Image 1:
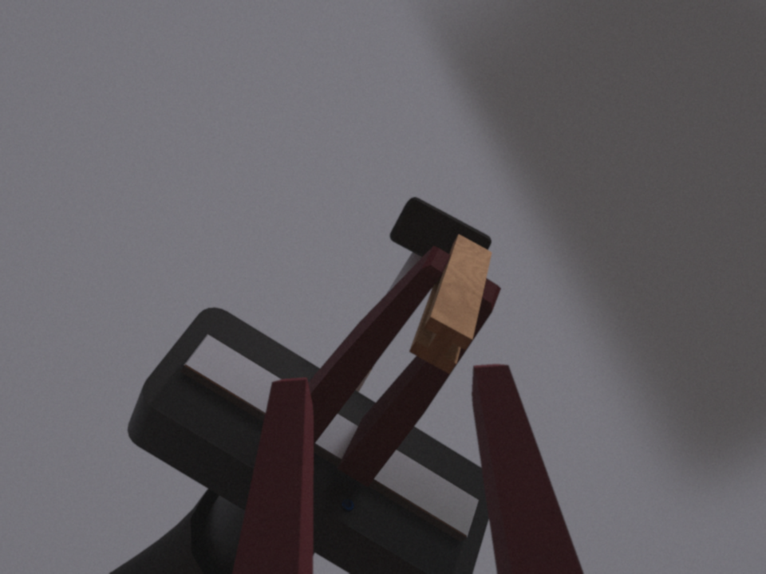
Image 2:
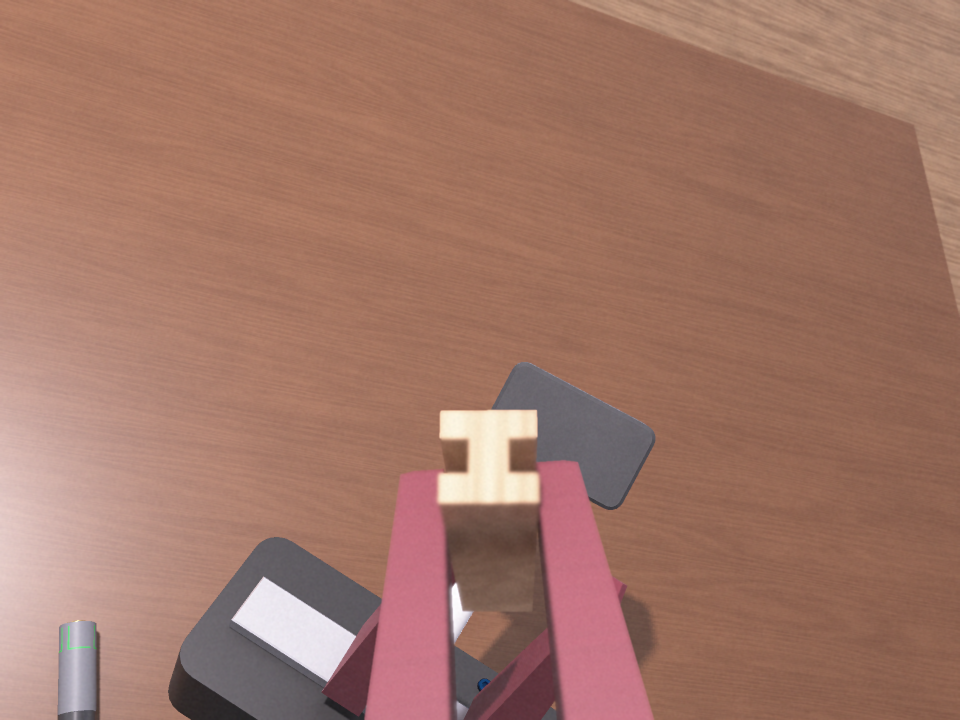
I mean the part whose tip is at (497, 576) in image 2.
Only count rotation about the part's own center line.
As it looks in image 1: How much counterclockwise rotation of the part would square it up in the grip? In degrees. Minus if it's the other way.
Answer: -4
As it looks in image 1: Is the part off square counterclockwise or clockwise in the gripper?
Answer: counterclockwise
